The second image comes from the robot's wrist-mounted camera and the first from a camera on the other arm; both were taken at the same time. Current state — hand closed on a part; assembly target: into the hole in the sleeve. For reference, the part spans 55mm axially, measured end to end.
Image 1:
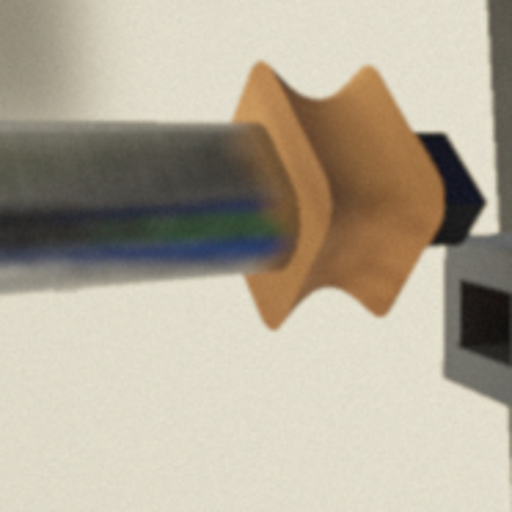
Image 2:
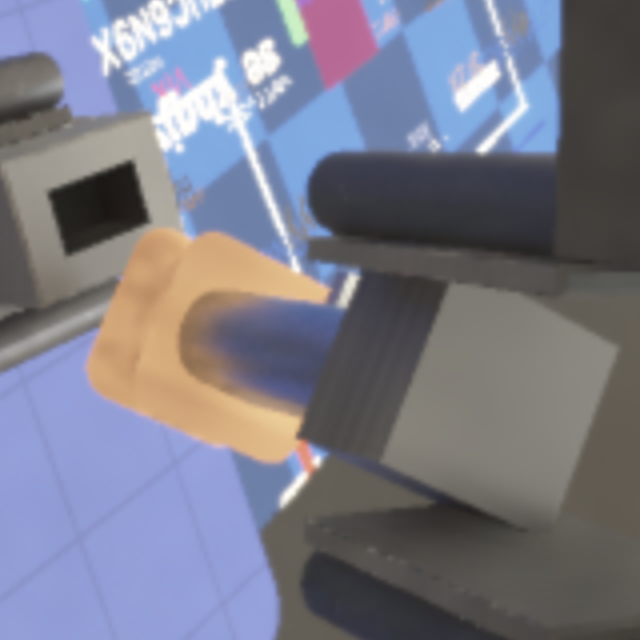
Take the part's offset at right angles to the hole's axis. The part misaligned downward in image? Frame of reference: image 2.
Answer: Yes
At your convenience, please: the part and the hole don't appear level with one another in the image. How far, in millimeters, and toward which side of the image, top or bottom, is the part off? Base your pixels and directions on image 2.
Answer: Toward the bottom, 11.6 mm
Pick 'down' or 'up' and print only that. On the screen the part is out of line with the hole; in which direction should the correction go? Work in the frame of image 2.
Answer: up
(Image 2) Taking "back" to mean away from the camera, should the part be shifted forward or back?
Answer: forward
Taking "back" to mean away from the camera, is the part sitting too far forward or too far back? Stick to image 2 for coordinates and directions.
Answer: too far back
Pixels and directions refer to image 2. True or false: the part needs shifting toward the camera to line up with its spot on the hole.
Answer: True
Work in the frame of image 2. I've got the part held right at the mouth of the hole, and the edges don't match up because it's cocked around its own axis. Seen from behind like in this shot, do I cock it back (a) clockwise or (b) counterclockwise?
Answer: b
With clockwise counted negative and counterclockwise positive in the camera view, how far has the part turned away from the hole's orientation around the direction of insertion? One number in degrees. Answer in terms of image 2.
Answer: -43.1°
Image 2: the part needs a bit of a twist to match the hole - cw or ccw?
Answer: ccw
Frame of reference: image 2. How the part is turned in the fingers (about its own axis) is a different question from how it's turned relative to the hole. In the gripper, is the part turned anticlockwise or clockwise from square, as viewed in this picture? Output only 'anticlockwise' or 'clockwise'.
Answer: clockwise
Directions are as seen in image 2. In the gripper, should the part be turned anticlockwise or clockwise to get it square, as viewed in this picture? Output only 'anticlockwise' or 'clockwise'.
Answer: anticlockwise
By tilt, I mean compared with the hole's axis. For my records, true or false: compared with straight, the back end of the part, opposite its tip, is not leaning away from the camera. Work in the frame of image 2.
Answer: True
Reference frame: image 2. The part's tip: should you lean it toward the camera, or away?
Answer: toward
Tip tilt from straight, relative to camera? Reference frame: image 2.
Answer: 7.3° away from the camera.
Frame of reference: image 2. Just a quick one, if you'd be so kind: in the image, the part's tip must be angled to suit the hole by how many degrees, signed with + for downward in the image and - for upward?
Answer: +2.0°
